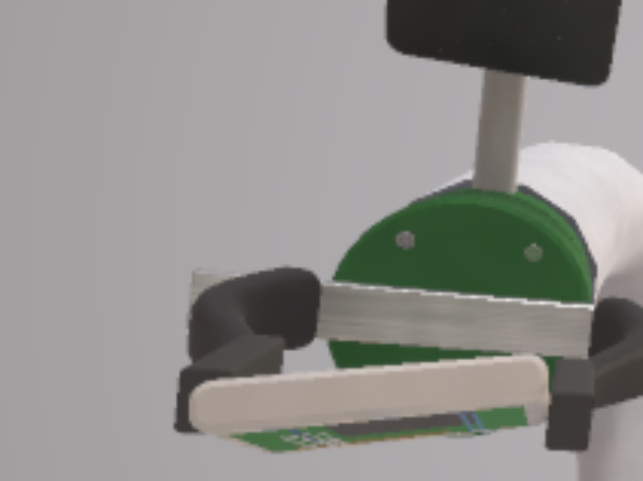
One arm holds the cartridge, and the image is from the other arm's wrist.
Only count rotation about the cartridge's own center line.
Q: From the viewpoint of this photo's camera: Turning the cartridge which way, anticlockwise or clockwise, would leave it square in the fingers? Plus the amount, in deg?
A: Clockwise, 9.7°

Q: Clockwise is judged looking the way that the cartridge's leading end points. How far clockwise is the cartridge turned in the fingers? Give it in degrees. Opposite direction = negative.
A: 9.7
